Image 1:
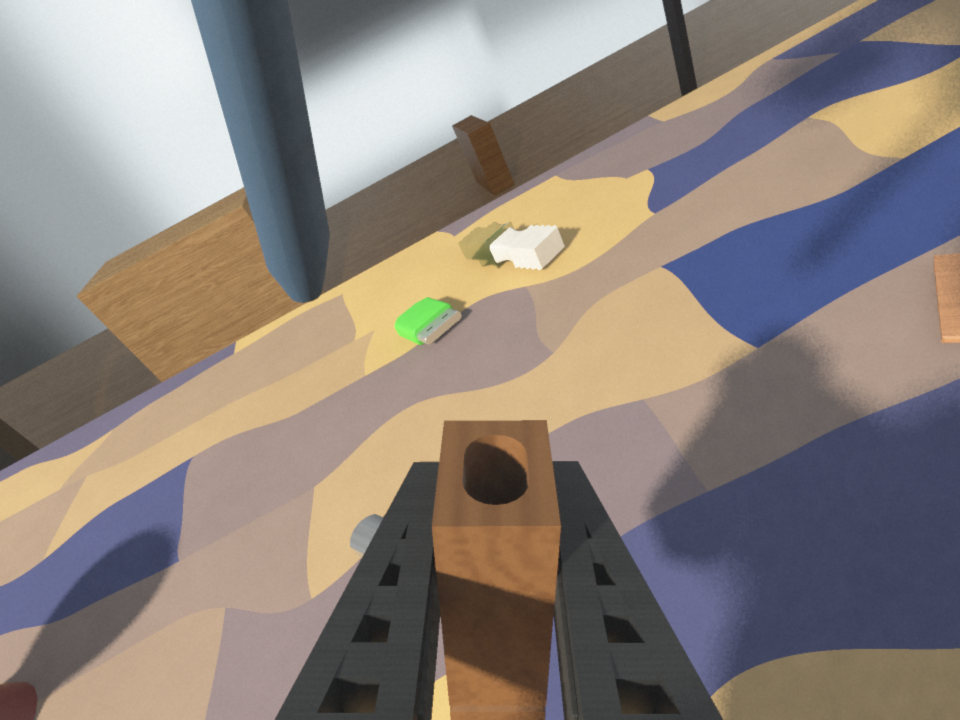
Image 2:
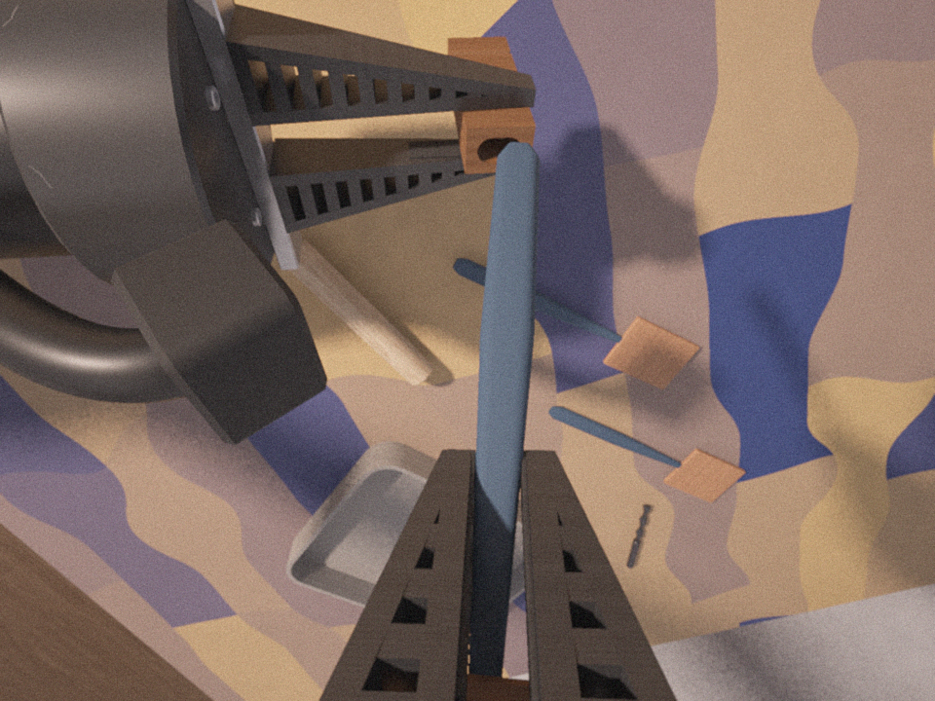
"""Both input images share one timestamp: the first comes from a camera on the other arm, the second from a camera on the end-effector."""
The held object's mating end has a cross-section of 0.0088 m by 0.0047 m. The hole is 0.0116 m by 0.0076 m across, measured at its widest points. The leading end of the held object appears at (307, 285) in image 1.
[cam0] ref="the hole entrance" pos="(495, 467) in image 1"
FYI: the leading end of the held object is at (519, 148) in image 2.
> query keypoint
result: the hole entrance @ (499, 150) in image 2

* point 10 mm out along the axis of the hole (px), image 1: (495, 398)
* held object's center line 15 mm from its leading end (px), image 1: (270, 123)
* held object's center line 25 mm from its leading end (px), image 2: (513, 236)
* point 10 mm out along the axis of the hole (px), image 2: (505, 175)
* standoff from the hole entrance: 24.0 mm
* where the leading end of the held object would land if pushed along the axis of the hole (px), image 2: (500, 86)
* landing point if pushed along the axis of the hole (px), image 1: (346, 474)
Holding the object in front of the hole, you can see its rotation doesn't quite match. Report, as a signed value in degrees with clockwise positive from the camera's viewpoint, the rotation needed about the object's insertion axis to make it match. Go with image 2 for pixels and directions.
+4.6 degrees
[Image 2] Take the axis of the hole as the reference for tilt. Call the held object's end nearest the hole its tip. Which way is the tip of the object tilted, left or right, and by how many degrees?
Right, 12.7 degrees
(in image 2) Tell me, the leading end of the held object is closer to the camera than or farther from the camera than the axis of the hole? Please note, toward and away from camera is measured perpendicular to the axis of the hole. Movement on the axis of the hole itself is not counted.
closer
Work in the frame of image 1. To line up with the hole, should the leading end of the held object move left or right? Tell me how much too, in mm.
17.3 mm right
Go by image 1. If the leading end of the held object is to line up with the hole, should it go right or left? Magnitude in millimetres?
17.3 mm right
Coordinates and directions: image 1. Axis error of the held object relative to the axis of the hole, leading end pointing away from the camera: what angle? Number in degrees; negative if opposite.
12.7
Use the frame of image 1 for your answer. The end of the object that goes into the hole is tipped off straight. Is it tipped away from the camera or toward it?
away
